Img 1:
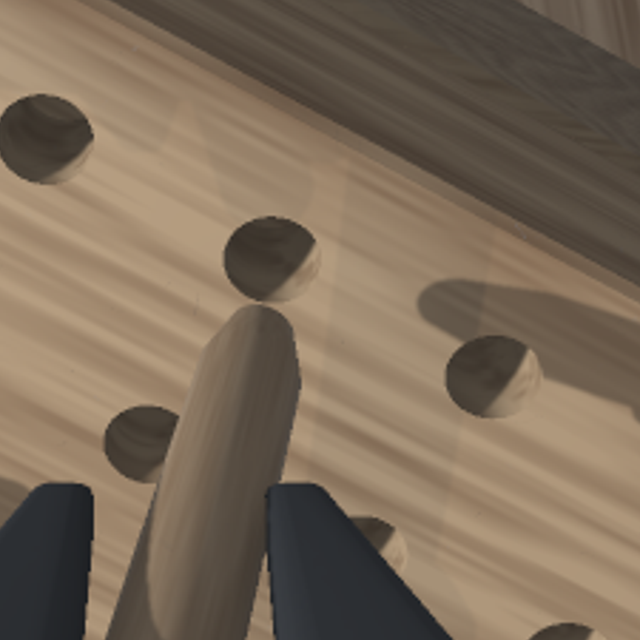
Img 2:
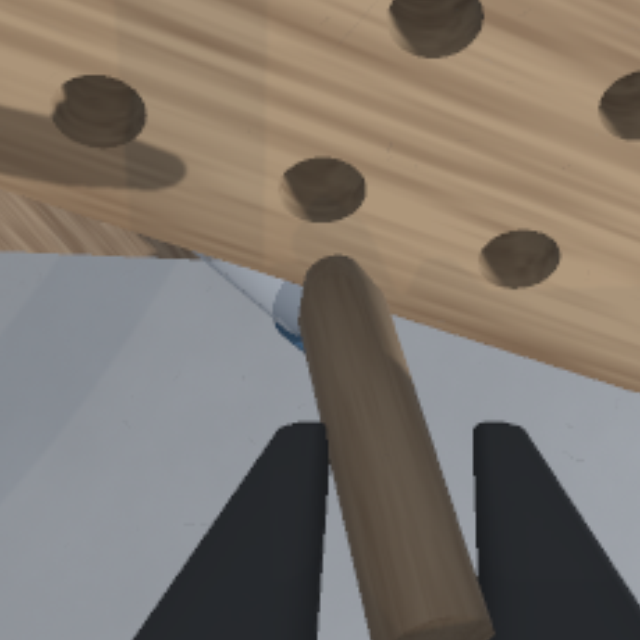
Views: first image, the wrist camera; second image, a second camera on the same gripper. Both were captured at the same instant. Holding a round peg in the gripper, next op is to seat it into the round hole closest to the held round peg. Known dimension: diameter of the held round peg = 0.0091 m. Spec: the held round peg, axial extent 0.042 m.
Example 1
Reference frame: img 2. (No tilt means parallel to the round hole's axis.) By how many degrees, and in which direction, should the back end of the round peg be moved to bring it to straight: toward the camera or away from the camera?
5°, away from the camera
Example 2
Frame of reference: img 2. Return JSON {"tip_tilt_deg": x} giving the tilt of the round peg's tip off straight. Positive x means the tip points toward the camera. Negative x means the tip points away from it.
{"tip_tilt_deg": -5}
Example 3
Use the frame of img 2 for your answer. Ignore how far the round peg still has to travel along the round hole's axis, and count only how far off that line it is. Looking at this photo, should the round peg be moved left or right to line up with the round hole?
It should be moved left.
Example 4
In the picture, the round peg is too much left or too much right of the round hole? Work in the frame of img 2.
Too much right
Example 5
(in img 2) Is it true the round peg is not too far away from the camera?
No
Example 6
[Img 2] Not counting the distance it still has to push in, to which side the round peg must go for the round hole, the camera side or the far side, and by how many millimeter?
To the camera side, 0.7 mm.
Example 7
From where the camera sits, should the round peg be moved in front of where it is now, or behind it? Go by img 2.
in front
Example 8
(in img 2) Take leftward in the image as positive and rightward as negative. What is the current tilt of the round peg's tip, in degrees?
10°
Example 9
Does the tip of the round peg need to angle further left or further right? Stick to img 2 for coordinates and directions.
Further right
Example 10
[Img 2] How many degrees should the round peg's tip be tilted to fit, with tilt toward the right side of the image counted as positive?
10°
